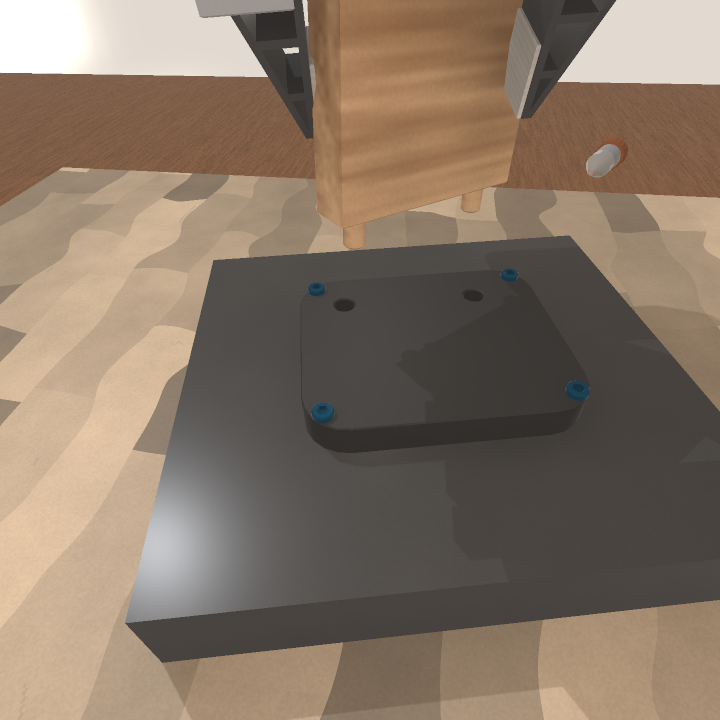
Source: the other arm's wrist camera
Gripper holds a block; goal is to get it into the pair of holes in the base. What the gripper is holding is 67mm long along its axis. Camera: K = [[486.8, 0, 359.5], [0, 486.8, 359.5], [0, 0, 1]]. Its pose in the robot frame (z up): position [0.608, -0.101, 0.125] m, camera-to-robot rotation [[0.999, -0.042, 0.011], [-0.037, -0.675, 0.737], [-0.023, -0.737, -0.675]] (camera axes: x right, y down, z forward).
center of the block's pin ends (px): (415, 226)
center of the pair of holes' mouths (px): (409, 299)
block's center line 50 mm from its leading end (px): (435, 5)
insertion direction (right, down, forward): [0.02, 0.74, 0.68]
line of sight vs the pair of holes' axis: 55°
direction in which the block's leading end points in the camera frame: [-0.01, 0.77, 0.64]
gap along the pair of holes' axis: 0.027 m
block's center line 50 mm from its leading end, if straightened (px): (428, 6)
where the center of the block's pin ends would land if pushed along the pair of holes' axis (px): (411, 304)
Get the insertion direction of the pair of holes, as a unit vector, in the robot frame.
[0.00, 0.00, -1.00]
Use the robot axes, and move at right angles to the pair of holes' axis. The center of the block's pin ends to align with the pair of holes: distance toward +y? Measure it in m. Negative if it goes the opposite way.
0.003
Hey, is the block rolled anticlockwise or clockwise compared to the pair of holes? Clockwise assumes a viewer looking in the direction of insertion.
anticlockwise
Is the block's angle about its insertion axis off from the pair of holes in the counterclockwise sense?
Yes.
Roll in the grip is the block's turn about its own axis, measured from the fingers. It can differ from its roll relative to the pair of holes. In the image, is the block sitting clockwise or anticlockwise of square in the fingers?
anticlockwise
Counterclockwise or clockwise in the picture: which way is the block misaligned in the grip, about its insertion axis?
counterclockwise
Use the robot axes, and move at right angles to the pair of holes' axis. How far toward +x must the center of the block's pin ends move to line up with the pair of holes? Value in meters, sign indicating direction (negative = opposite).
0.000
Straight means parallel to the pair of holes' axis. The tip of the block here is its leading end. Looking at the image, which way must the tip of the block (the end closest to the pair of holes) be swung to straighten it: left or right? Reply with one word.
right
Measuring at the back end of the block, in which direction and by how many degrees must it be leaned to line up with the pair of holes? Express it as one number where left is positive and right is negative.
+2°
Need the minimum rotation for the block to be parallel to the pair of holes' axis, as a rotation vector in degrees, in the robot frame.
[3, -2, 0]
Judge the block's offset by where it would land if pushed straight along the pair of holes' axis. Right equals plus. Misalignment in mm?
1 mm
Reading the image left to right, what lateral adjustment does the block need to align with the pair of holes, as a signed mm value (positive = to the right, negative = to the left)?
-1 mm
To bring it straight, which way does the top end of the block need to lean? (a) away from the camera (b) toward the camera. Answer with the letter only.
b
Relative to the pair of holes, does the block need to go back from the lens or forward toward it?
Back from the lens, 3 mm.
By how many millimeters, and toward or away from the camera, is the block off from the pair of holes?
3 mm toward the camera.
